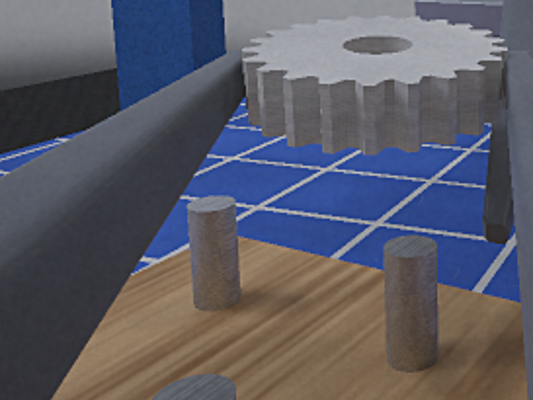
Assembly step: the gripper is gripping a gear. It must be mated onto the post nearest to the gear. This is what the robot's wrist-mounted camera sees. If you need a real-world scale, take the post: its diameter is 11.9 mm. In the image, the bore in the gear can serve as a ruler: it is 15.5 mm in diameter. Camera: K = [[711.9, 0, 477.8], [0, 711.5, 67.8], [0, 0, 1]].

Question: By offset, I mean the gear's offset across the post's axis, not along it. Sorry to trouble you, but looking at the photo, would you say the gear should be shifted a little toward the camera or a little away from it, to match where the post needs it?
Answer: toward
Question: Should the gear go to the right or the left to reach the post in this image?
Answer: The right
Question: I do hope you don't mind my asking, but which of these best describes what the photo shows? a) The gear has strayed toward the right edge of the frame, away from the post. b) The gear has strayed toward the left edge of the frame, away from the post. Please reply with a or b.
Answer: b
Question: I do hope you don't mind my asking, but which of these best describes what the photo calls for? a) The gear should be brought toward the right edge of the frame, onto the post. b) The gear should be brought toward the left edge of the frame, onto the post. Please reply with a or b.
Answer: a
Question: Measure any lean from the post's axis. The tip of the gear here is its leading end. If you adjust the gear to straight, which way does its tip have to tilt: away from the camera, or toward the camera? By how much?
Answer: Toward the camera, 8 degrees
